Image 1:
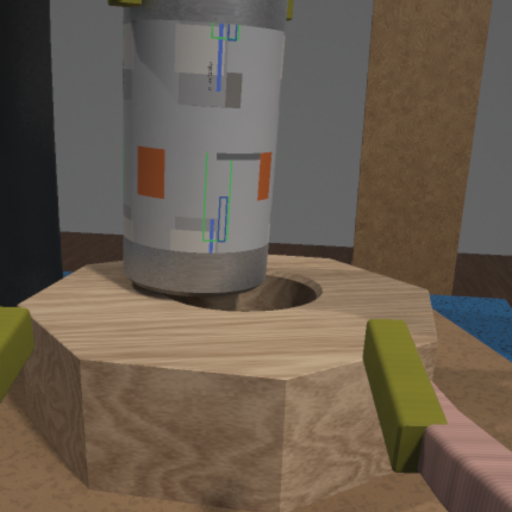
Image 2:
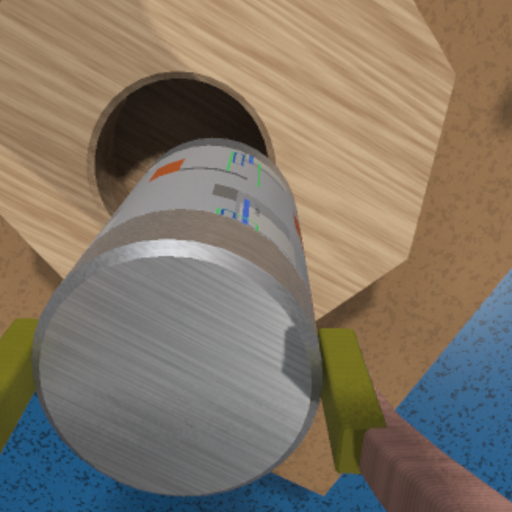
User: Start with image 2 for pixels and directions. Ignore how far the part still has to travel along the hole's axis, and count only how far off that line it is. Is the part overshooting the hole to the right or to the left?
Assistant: right
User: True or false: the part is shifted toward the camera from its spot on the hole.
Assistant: False
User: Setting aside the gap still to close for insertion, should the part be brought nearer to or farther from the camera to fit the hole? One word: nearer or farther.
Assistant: nearer
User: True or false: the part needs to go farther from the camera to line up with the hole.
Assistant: False
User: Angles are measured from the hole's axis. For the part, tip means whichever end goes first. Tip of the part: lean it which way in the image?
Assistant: Left
